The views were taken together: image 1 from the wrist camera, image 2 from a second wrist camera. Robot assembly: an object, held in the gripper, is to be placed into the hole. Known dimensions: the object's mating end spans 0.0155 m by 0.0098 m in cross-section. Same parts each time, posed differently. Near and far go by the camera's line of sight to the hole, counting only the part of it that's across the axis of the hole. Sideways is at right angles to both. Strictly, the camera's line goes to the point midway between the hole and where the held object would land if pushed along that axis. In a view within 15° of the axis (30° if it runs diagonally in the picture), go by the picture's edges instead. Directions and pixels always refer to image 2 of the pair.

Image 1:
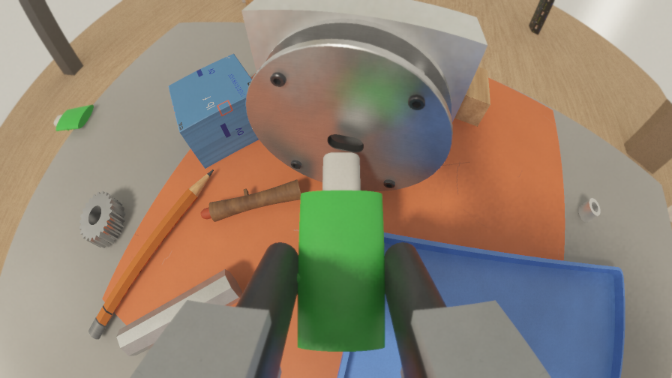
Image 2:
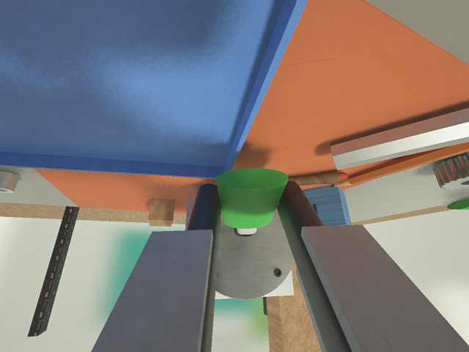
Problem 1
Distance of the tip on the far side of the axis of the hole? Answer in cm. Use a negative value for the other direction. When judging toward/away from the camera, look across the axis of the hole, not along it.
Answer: 0.00

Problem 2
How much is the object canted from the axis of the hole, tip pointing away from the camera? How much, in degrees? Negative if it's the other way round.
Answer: 8

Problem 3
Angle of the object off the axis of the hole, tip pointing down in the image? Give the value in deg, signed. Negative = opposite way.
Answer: 14
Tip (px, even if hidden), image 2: x=246, y=228
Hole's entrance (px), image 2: x=243, y=229

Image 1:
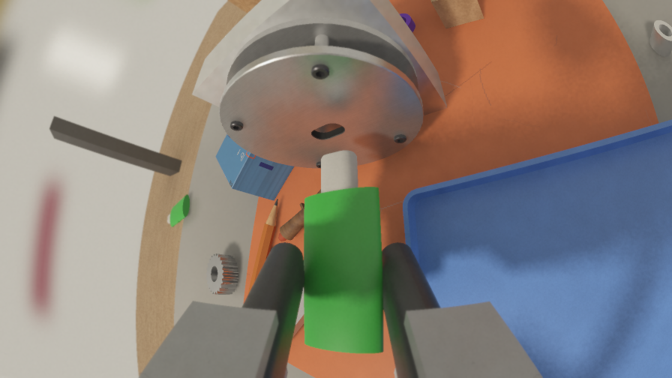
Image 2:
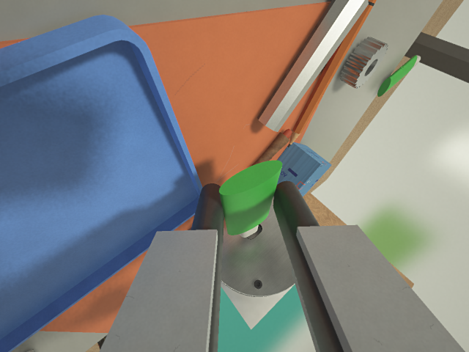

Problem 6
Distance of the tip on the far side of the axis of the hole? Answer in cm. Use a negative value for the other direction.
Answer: -0.44

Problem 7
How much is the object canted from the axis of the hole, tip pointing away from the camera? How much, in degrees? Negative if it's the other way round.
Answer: -1

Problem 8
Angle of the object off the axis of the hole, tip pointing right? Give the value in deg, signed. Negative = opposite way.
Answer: 1
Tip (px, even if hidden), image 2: x=248, y=229
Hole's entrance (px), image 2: x=253, y=230

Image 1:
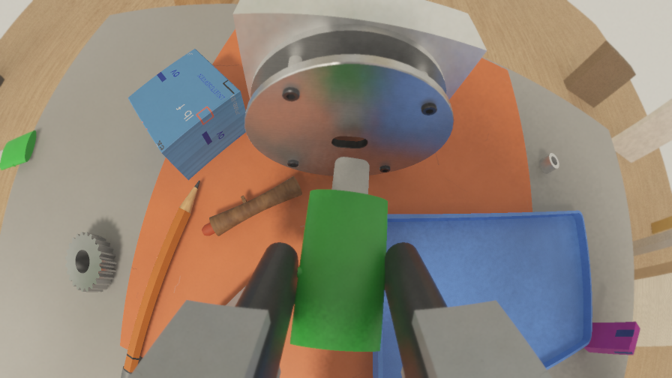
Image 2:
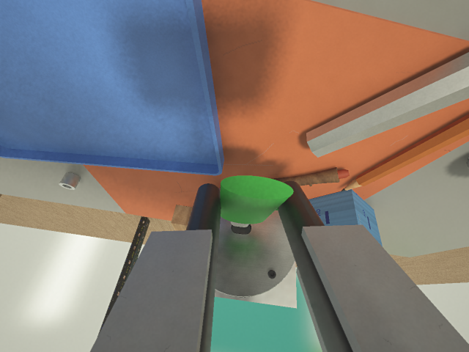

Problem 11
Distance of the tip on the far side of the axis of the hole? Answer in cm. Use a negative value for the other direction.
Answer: 0.25

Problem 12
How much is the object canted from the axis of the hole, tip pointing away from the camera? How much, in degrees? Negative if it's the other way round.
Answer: 7

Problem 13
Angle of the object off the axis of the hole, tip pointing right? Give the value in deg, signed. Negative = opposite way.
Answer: -6
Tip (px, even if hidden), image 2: x=240, y=220
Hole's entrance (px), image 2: x=241, y=227

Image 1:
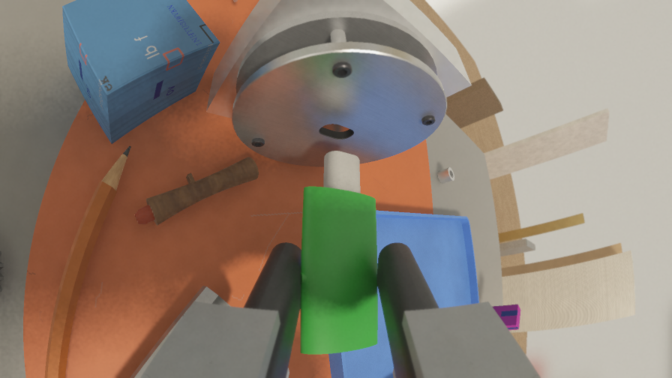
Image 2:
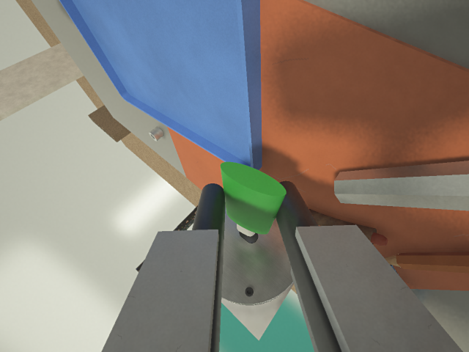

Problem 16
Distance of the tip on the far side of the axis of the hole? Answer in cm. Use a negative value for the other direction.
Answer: 0.11

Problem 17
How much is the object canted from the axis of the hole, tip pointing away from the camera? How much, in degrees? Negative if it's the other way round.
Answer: 3

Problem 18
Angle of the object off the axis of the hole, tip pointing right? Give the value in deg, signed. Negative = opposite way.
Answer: -4
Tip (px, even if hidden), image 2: x=246, y=228
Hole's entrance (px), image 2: x=248, y=234

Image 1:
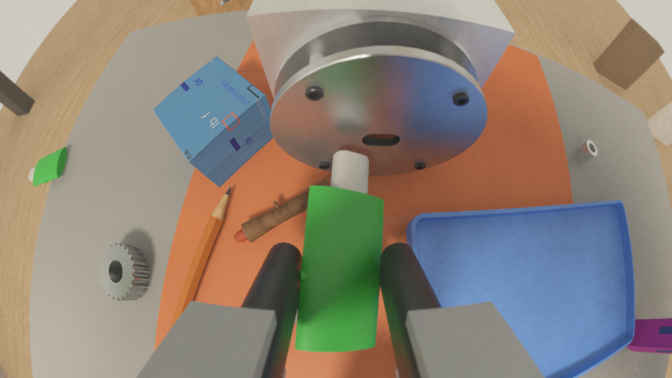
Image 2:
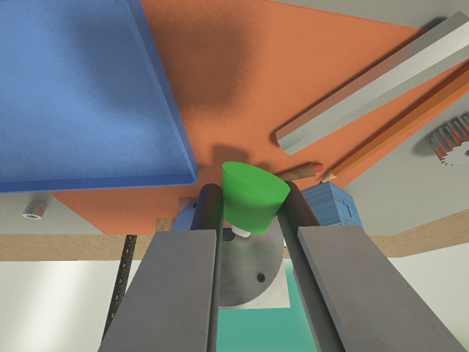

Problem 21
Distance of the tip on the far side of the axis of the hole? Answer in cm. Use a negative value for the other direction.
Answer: 0.07

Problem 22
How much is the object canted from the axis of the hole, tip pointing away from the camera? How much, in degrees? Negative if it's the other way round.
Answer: -1

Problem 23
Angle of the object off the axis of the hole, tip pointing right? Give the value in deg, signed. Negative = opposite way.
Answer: -4
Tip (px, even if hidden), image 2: x=241, y=229
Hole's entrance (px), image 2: x=225, y=234

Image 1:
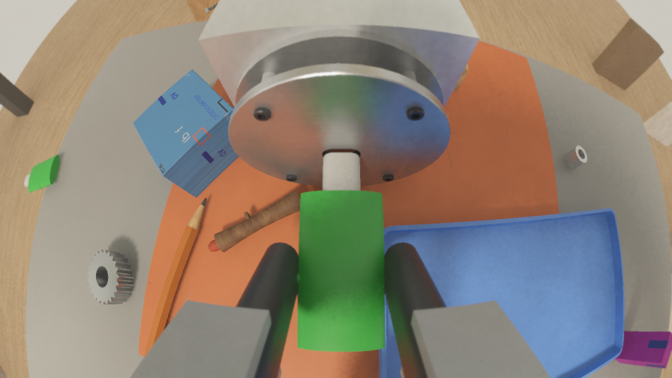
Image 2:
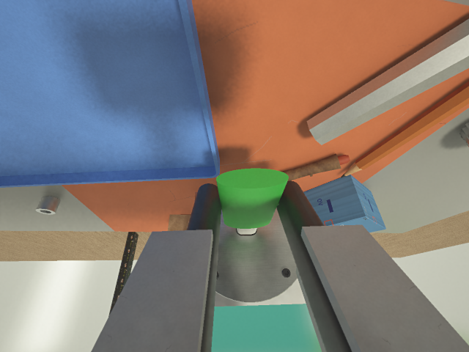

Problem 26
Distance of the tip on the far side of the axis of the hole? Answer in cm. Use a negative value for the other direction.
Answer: 0.00

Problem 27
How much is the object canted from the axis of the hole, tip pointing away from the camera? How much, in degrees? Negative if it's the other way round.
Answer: 0

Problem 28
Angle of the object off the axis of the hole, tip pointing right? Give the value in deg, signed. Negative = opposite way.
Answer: 0
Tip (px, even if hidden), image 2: x=246, y=228
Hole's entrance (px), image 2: x=246, y=228
